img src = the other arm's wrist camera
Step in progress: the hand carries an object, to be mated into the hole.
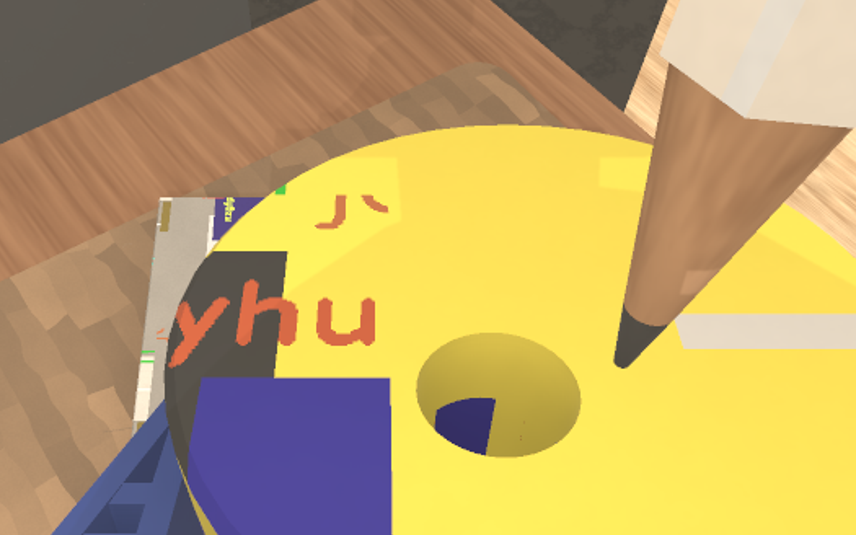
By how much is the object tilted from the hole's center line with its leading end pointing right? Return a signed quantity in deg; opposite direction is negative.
-5
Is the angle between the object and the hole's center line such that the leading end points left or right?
Left
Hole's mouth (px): (498, 391)
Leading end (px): (621, 362)
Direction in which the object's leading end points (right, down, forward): [-0.10, 0.59, 0.80]
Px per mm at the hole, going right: 15.4
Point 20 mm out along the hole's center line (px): (551, 102)
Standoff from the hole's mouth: 4.5 mm
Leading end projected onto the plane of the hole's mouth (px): (604, 409)
